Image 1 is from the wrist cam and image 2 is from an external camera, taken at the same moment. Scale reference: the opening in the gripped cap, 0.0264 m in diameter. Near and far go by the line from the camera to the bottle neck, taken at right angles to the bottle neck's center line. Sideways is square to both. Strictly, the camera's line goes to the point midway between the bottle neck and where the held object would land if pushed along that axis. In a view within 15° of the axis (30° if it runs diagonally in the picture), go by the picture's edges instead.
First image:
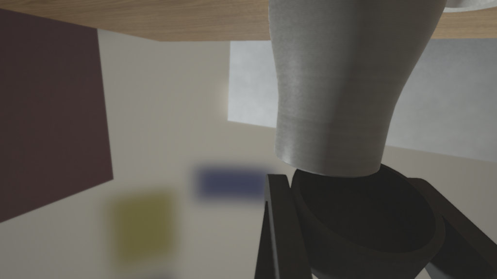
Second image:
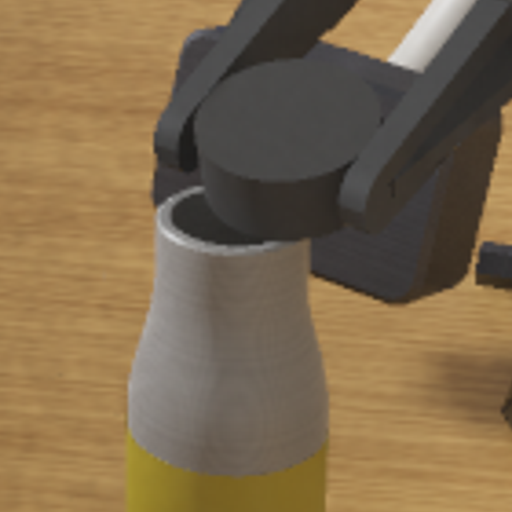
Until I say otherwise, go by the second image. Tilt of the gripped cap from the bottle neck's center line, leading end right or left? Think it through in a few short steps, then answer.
Leading end at (295, 179)
10 mm back along its center line: (289, 132)
If it were straight, that would be at (297, 123)
The difference has a component of 8.4 px left
At about 6.33 px/mm, that's 8.4 / 6.33 = 1.3 mm
Its back end leans asin(1.3 / 10) = 7° that way, so its leading end points right
=> right

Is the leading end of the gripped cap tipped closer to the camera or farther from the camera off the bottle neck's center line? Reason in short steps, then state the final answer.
If it were straight, the gripped cap would be seen about 64° from end-on
It's seen about 48° from end-on
Its back end leans 64 - 48 = 16° closer to the camera, so its leading end points farther from the camera
=> farther

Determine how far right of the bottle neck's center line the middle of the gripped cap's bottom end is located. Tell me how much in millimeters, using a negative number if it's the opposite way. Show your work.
Leading end at (295, 179), bottle neck at (233, 216)
Gap along the axis ≈ 4.4 mm
Pushed straight on, it lands at (294, 203)
Its miss has a component of 61.2 px right
Scale that way ≈ 6.26 px/mm
Offset = 61.2 / 6.26 = 9.8 mm
=> +9.8

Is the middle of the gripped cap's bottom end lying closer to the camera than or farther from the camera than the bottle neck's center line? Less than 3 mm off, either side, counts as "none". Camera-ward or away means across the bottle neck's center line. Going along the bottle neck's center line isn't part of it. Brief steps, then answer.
Leading end at (295, 179), bottle neck at (233, 216)
Gap along the axis ≈ 4.4 mm
Pushed straight on, it lands at (294, 203)
Its miss has a component of 15.8 px farther from the camera
Scale that way ≈ 2.83 px/mm
Offset = 15.8 / 2.83 = 5.6 mm
=> farther

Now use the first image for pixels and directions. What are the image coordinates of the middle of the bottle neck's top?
(323, 157)

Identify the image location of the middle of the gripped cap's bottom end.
(361, 193)

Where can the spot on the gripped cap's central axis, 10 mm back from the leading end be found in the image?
(348, 223)

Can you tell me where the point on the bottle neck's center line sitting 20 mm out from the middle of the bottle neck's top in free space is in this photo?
(312, 225)

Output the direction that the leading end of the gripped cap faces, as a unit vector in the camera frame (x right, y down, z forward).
[0.04, -0.84, -0.54]

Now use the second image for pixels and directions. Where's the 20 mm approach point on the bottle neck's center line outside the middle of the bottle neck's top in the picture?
(236, 103)

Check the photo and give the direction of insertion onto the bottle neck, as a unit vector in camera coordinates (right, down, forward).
[0.02, 0.93, 0.36]

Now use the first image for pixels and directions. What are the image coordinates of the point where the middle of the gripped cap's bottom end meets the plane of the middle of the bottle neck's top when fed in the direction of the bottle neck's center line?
(365, 174)

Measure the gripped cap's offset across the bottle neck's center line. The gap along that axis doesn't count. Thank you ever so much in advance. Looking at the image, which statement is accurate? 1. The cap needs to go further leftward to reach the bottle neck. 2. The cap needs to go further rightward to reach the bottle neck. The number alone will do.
1

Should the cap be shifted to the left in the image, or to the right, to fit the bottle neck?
It should be shifted to the left.
